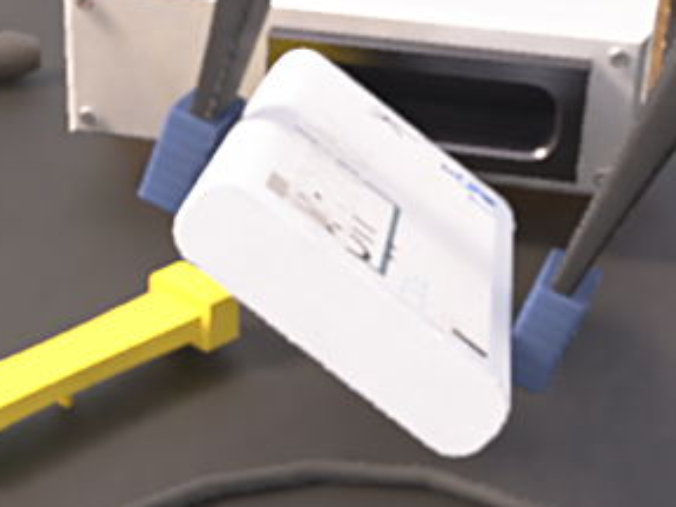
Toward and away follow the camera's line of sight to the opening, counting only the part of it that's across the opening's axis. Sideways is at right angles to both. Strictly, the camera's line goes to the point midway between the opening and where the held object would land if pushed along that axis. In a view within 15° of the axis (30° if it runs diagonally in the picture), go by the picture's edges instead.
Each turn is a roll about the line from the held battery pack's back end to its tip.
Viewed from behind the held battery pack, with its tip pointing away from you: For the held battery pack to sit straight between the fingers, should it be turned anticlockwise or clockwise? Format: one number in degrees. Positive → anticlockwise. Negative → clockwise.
15
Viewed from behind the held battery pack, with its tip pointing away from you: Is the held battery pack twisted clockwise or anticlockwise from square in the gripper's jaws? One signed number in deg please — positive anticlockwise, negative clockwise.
-15
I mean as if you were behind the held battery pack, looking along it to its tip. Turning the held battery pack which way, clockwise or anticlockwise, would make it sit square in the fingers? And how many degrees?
15° anticlockwise
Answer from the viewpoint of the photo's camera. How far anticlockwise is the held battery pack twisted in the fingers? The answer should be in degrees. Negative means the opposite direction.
-15
